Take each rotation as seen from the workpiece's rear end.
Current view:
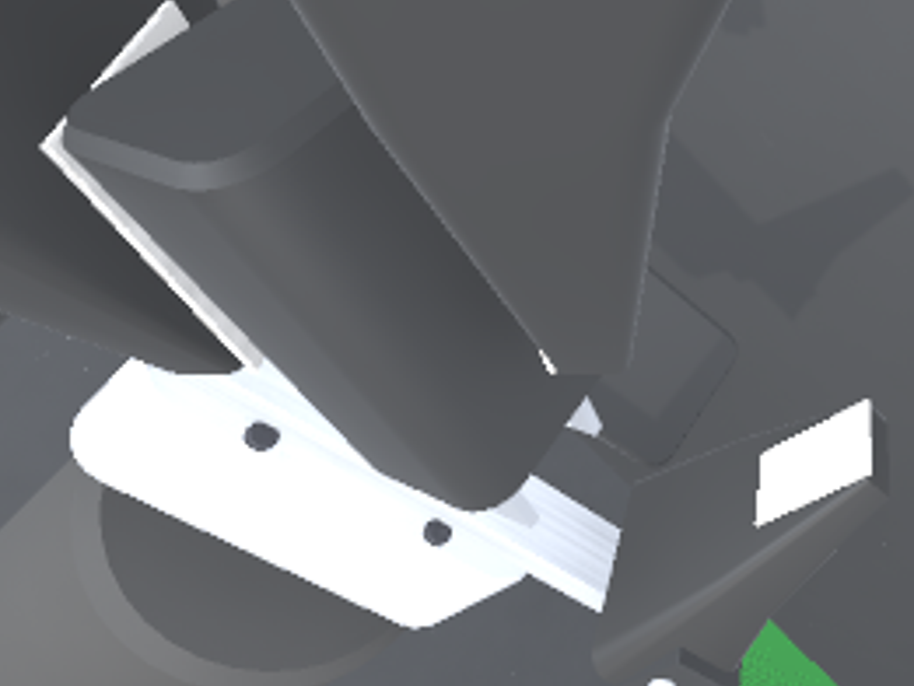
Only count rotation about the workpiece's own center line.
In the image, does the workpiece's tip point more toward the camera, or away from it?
away

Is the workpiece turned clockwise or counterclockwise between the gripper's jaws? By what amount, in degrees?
clockwise, 25°
